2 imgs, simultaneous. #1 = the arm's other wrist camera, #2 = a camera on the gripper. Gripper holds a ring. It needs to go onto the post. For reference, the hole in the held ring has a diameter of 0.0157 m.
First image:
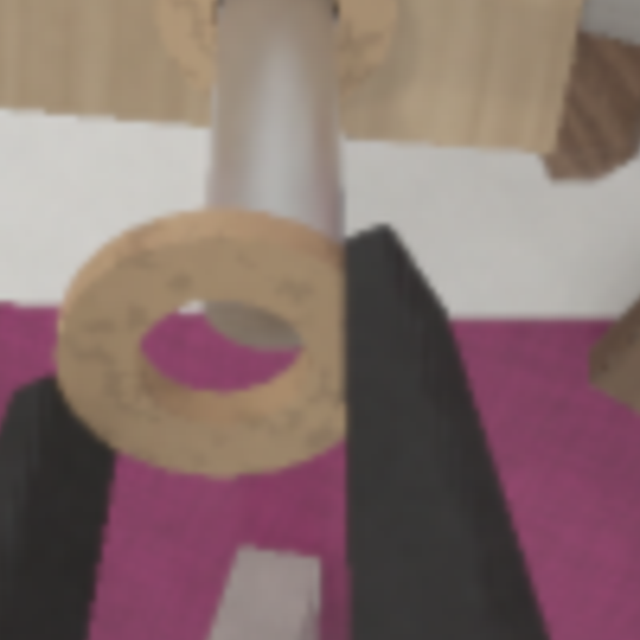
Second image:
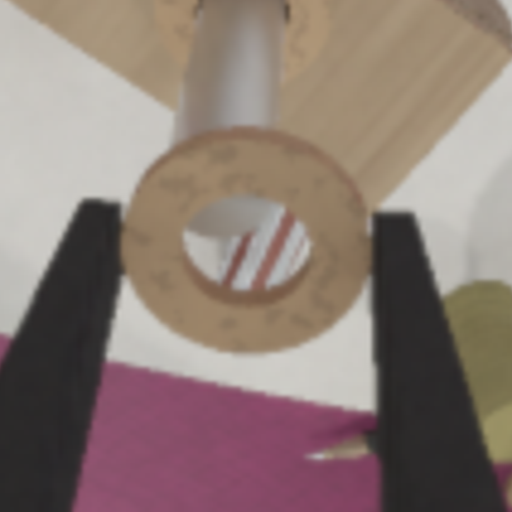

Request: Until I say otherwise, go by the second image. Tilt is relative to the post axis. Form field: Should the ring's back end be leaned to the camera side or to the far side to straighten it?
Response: The back end should be leaned 4.4° to the far side.
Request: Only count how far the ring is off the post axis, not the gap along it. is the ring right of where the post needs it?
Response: yes
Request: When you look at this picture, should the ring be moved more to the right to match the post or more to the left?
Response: left
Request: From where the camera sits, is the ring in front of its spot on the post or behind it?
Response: behind
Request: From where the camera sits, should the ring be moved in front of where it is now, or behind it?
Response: in front
